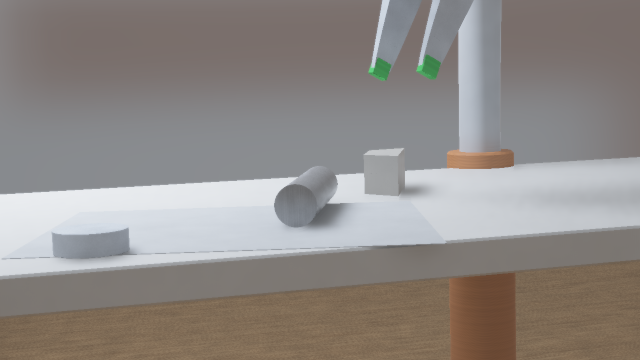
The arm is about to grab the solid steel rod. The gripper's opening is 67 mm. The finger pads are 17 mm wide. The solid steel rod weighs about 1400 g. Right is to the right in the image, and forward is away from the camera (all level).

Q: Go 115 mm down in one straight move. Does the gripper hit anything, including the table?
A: Yes
